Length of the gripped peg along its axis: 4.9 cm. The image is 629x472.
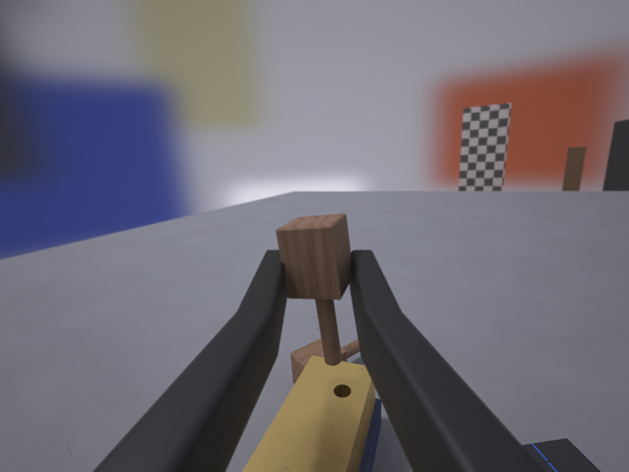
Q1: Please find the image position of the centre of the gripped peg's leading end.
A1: (333, 361)
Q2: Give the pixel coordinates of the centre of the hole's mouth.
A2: (342, 390)
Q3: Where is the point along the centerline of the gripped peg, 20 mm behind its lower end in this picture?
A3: (325, 307)
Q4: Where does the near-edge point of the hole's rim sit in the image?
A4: (342, 397)
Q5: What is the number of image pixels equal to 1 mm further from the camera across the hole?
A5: 2.2
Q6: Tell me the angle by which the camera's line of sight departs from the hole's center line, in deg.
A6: 48
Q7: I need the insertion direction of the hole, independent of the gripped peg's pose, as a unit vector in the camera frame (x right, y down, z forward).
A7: [0.06, 0.97, 0.25]
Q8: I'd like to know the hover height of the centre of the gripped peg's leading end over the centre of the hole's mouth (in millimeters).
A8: 11.6
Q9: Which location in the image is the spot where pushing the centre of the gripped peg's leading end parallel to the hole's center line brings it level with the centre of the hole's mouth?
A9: (335, 390)
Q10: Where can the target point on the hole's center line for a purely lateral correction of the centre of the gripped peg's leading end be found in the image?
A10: (341, 362)
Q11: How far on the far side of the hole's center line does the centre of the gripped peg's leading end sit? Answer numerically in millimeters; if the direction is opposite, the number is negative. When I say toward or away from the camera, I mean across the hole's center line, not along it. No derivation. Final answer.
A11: 0.5
